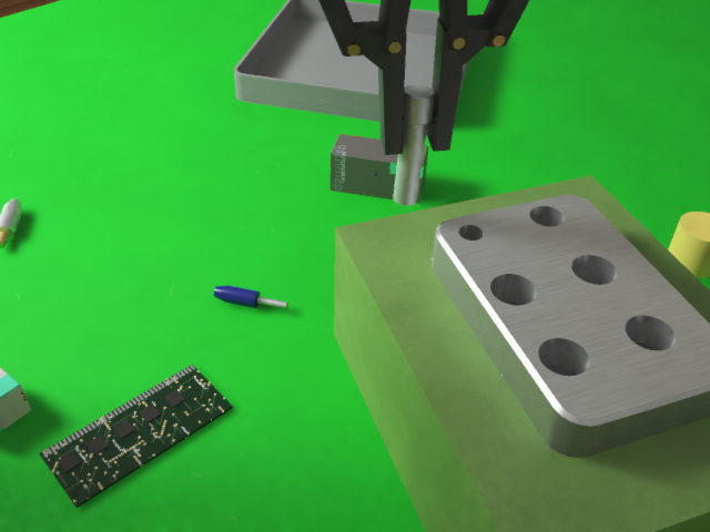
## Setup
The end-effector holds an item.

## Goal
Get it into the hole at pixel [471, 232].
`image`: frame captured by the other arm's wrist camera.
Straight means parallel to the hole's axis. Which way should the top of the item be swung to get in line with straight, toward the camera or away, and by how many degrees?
Toward the camera, 3°
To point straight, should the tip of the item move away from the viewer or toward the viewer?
away
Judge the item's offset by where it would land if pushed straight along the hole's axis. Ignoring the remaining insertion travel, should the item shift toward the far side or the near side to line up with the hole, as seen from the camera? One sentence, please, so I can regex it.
It should shift toward the near side.
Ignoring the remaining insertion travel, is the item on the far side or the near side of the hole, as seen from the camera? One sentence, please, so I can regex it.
It is on the far side.
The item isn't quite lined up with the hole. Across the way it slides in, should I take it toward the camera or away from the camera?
toward
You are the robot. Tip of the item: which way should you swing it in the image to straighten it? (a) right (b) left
a
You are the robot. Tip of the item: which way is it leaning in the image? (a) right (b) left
b
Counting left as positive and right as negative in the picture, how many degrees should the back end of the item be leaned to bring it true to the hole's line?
2°
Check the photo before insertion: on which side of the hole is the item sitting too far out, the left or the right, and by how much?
The left, 30.6 mm
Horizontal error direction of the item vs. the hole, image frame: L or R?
L
